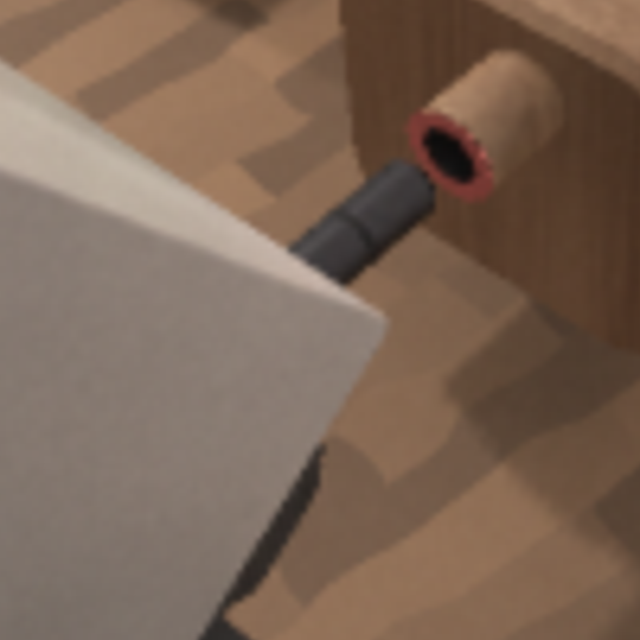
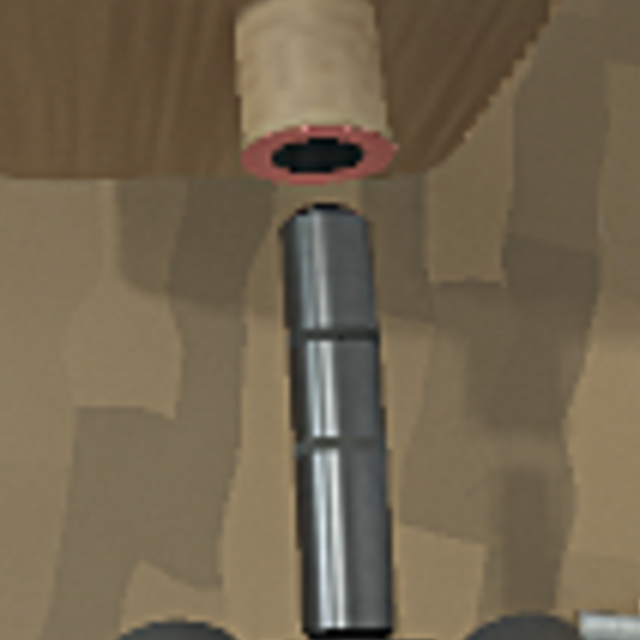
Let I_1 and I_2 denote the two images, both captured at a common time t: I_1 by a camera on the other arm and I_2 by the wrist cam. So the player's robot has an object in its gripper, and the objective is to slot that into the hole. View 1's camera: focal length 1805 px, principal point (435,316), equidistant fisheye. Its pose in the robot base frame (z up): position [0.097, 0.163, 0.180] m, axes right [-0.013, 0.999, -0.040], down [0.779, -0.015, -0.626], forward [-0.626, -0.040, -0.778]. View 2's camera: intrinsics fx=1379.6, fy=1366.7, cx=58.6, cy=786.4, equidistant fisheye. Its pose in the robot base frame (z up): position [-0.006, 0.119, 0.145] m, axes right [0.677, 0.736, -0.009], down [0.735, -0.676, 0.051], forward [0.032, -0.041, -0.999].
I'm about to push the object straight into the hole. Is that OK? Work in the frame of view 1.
Yes. It's lined up and straight, so push it straight in.
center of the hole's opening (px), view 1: (449,155)
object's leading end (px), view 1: (417,181)
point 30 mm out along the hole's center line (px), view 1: (226,344)
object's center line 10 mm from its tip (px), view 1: (345,242)
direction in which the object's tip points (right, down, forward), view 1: [0.66, -0.60, 0.45]
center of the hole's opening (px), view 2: (317,156)
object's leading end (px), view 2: (323,214)
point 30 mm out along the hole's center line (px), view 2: (347,576)
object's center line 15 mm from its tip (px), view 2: (338,423)
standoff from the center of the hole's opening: 0.5 cm
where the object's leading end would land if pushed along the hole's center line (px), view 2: (318,155)
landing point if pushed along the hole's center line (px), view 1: (449,154)
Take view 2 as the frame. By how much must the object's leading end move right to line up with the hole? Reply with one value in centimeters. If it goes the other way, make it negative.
0.0
